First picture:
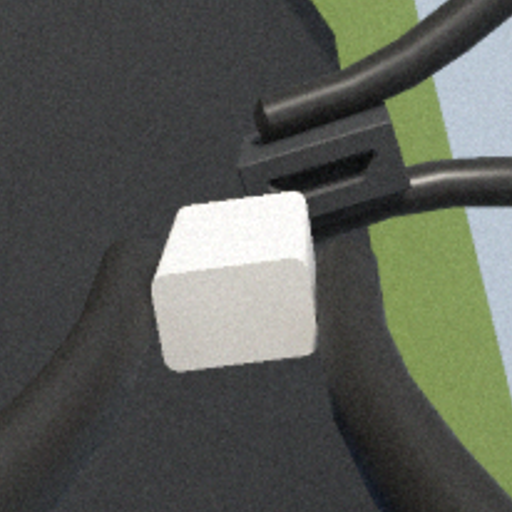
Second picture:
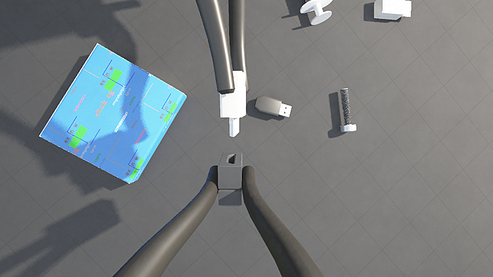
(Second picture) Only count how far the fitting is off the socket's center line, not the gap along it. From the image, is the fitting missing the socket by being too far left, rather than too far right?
No

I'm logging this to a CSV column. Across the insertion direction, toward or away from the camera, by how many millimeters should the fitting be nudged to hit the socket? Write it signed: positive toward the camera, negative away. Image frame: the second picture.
12.1

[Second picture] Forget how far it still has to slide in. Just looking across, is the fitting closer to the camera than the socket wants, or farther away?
farther away

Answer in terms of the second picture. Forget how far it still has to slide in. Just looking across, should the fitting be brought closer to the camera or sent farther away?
closer
